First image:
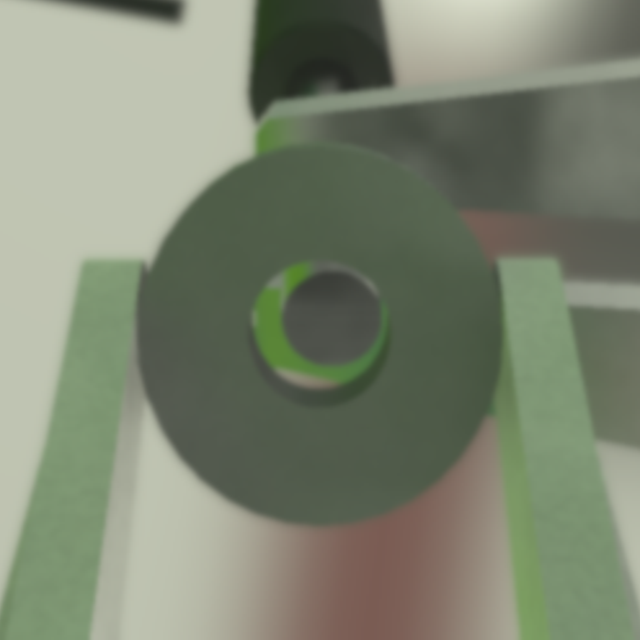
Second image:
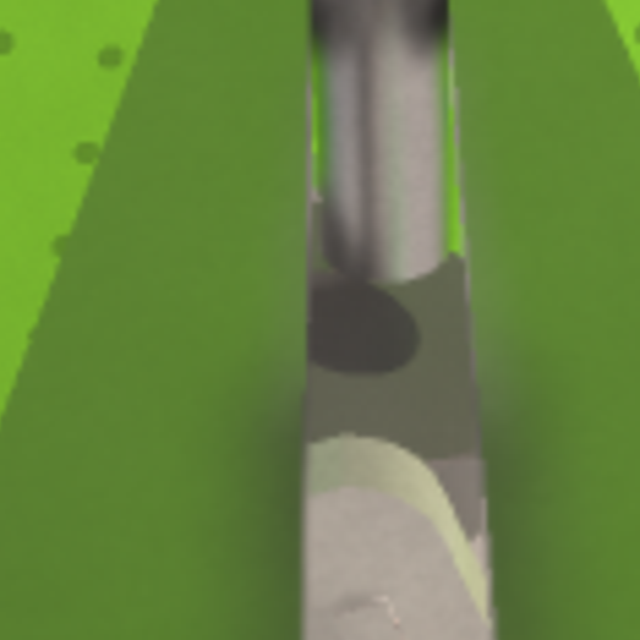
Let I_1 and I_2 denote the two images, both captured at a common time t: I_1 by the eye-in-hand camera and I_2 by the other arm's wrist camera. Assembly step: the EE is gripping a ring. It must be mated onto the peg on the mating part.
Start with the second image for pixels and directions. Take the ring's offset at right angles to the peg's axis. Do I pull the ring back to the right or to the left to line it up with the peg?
right
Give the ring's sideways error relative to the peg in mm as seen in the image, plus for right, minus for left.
-2.8 mm
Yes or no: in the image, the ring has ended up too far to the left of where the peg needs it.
Yes
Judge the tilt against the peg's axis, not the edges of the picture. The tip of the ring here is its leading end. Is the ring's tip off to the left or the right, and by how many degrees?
The right, 17°
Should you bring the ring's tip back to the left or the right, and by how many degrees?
The left, 17°
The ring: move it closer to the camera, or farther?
Closer
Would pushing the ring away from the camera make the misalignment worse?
Yes
